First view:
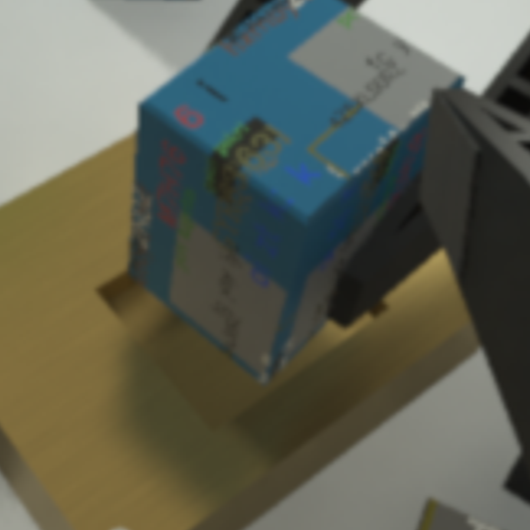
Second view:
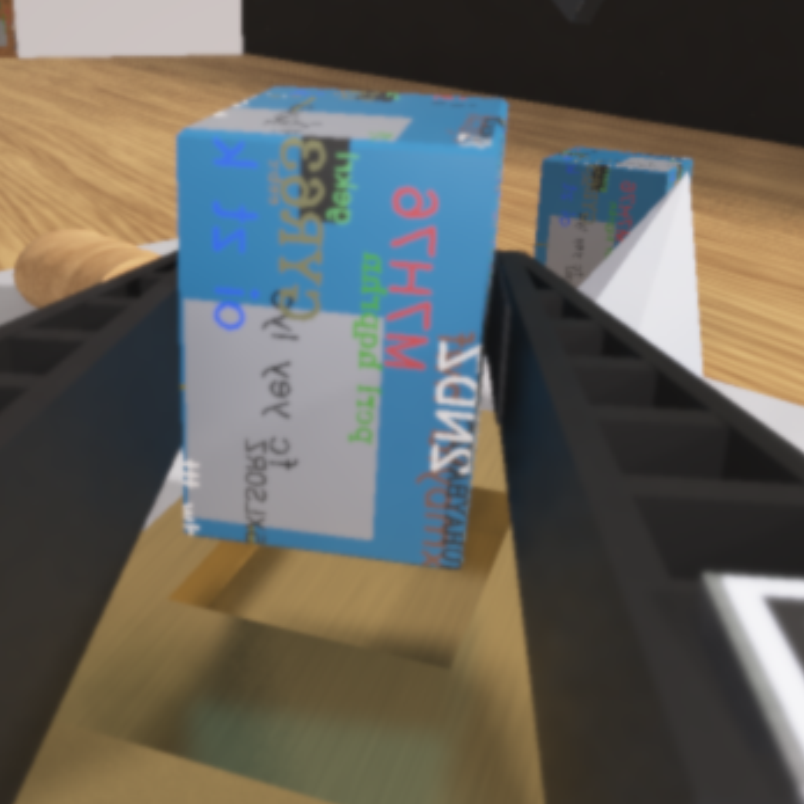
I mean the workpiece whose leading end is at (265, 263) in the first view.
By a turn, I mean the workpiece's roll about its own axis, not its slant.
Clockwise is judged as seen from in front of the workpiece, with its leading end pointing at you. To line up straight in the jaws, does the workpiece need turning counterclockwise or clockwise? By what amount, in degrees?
clockwise, 5 degrees
